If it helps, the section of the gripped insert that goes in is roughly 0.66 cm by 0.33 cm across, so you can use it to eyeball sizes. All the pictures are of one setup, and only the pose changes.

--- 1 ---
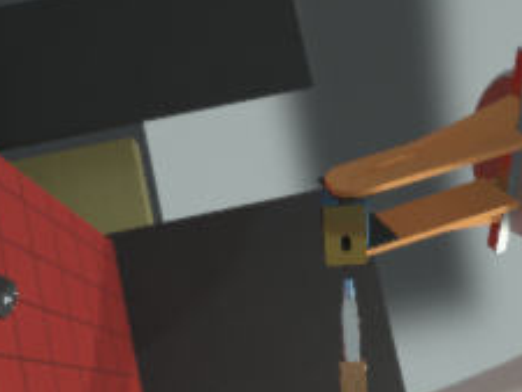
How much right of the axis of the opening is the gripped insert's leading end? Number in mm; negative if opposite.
0.0

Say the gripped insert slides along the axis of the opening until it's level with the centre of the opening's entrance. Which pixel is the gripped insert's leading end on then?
(345,243)

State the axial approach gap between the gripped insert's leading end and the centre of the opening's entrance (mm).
25.6

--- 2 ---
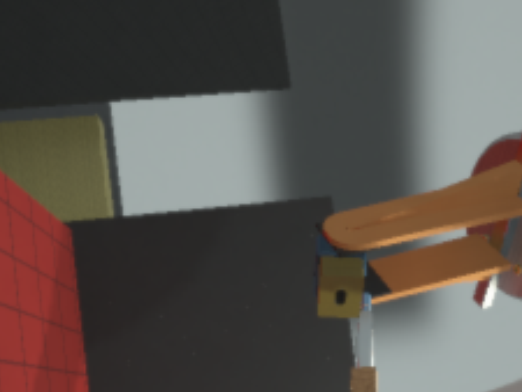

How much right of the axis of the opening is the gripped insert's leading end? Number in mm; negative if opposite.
9.1

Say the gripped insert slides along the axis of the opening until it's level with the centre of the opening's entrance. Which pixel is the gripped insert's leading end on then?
(365,290)

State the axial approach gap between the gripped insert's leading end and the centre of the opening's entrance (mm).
5.3

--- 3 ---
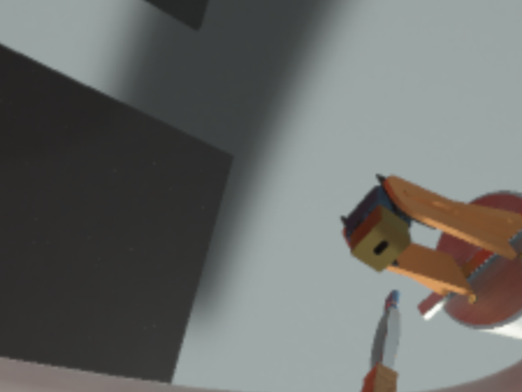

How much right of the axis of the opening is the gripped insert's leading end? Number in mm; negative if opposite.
1.8

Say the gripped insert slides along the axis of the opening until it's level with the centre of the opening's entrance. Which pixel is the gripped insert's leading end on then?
(385,248)

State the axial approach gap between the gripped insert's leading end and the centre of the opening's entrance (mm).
29.0

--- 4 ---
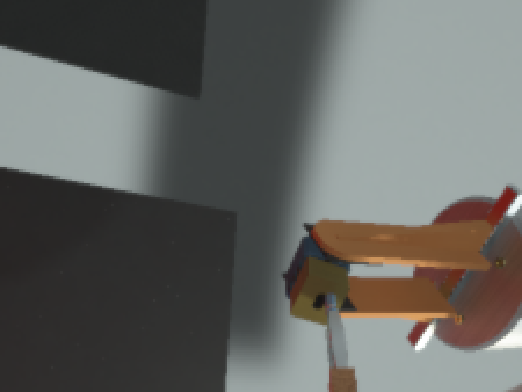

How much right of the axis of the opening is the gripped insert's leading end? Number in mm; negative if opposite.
3.7

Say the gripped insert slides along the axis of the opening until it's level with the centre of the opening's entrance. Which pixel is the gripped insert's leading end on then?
(329,299)

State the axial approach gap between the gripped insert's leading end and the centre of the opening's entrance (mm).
1.0

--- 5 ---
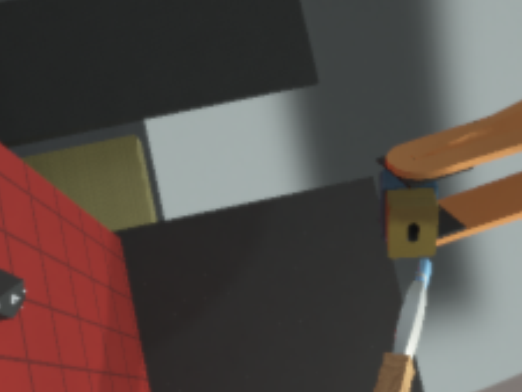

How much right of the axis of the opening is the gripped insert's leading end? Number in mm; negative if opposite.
1.7

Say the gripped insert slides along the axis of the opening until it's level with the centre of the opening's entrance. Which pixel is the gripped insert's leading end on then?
(422,250)

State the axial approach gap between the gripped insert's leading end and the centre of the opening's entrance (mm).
8.6

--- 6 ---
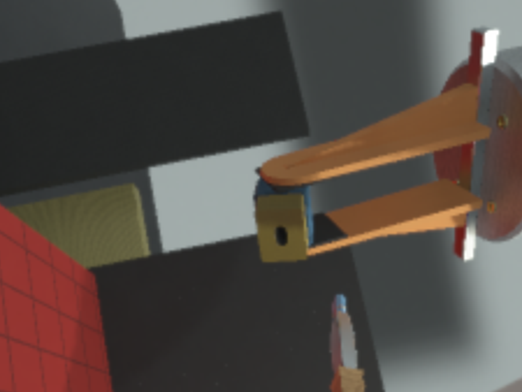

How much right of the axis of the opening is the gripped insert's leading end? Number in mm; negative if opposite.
20.2

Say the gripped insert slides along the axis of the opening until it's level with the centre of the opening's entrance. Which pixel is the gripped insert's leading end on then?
(337,290)

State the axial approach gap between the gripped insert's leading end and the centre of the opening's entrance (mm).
7.1

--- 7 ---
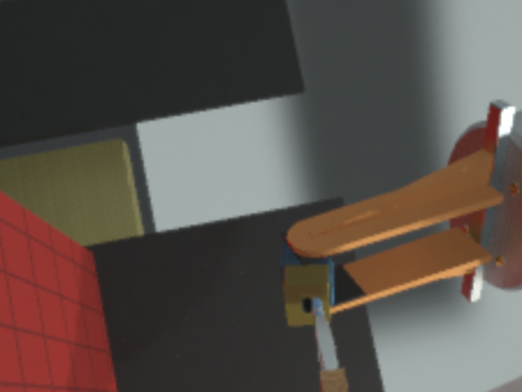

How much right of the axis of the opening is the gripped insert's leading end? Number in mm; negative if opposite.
3.2

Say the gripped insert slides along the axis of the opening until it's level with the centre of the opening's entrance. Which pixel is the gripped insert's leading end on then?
(316,299)

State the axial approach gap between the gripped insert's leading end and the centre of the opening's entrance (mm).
3.3

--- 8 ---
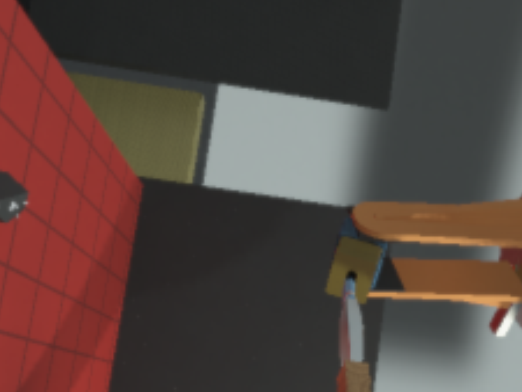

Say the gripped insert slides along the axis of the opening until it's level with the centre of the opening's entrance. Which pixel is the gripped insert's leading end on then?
(354,266)

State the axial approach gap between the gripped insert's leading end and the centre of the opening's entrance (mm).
12.7
